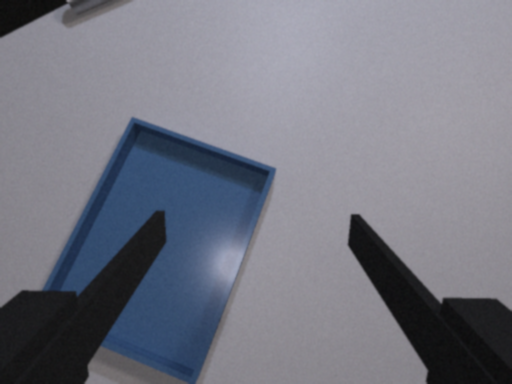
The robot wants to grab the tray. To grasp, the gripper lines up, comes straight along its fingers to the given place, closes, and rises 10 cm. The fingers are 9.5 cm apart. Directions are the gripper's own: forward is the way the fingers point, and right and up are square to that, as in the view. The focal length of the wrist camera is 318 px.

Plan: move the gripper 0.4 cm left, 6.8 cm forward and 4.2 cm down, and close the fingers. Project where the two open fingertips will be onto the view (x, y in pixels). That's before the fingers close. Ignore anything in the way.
(188, 243) and (313, 245)

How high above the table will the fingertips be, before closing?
1.2 cm

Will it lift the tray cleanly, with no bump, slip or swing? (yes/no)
yes
